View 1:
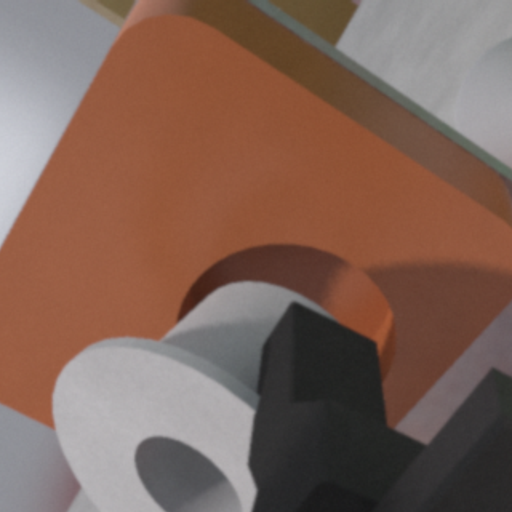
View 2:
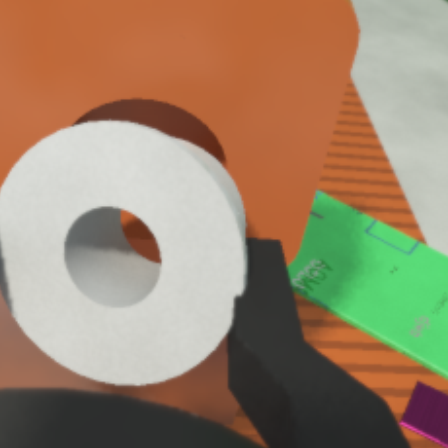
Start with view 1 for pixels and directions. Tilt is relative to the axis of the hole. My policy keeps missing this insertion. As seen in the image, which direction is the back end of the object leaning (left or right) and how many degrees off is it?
Left, 28 degrees
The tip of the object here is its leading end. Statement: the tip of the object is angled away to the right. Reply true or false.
true
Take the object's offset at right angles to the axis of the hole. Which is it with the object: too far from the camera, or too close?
Too close to the camera, 5.2 mm.
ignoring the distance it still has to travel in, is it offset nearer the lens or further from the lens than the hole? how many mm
nearer the lens, 5.2 mm
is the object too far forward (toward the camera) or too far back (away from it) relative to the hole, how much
too far forward, 5.2 mm
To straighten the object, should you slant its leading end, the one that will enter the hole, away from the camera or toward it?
away
